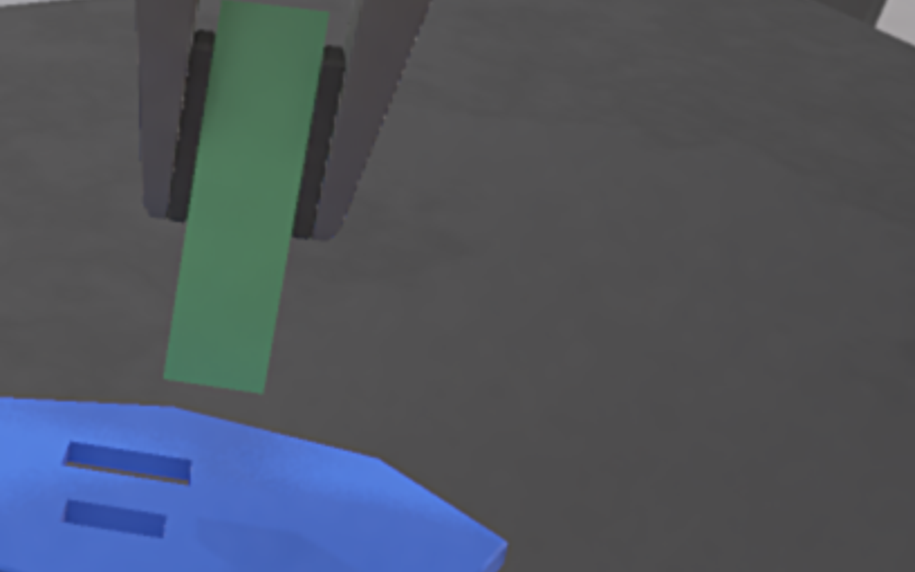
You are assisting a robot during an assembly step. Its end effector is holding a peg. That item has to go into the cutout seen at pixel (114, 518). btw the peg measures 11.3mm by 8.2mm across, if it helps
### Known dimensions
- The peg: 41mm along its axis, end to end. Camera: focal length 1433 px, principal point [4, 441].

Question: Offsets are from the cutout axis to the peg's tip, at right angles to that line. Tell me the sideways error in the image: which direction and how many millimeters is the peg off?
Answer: Right, 8.6 mm

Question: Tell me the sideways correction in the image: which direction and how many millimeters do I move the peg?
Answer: Left, 8.6 mm

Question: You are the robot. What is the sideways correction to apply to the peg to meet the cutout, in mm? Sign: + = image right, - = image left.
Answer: -8.6 mm

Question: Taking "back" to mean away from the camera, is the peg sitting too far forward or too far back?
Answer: too far back

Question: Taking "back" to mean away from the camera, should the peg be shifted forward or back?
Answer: forward
